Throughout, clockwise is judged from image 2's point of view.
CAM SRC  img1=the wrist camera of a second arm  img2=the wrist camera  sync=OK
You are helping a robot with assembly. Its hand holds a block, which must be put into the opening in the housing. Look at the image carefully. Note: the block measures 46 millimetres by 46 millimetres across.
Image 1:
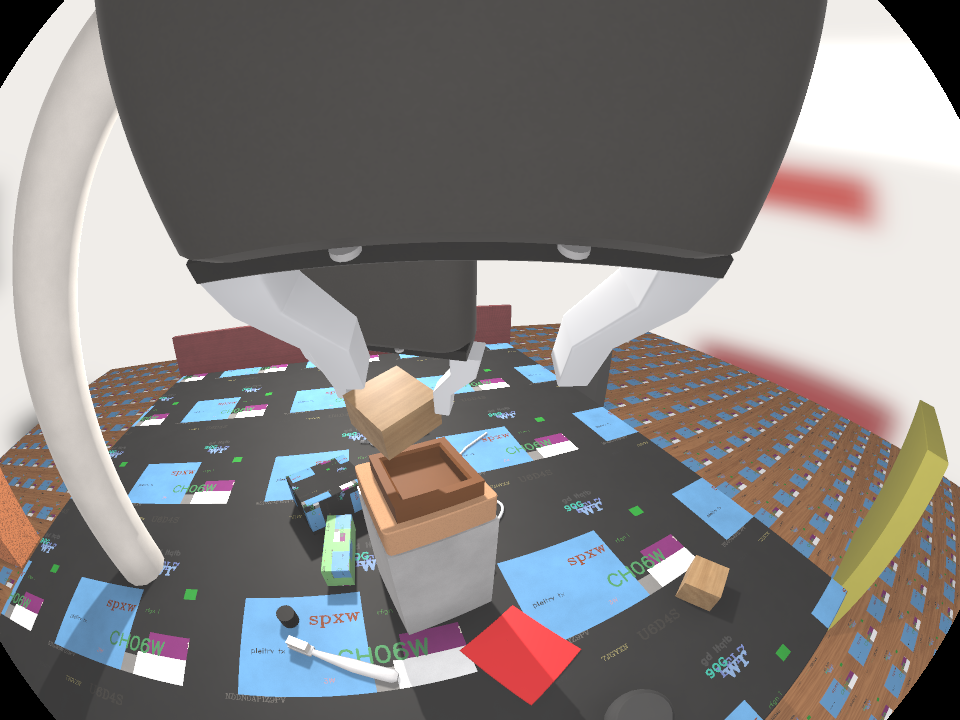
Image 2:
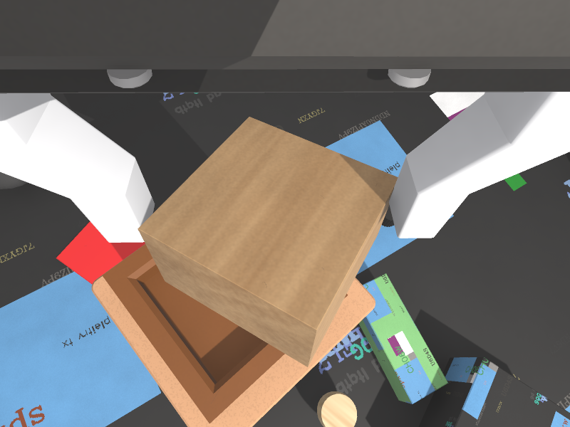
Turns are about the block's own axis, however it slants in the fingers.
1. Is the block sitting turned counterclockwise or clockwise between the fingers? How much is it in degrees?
32 degrees clockwise
